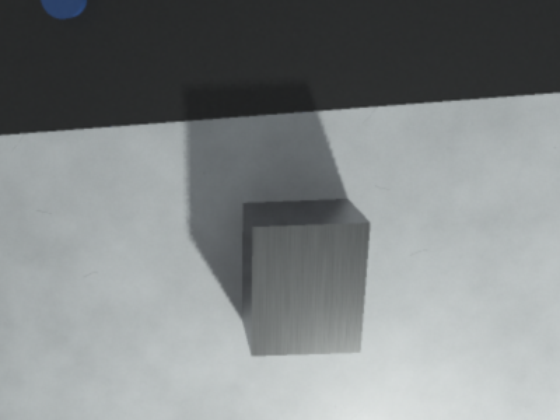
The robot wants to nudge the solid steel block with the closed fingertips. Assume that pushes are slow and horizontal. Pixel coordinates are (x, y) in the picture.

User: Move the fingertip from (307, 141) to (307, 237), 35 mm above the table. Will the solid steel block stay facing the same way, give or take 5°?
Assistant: Yes.
